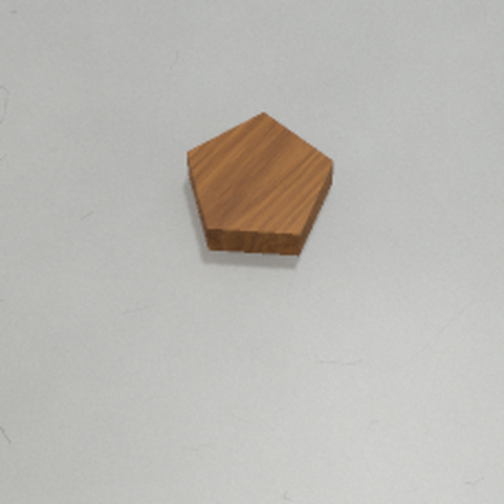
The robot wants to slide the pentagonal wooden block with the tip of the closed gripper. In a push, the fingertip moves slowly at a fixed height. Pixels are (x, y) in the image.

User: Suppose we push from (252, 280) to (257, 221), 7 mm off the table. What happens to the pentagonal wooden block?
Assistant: It slides along with almost no turn.
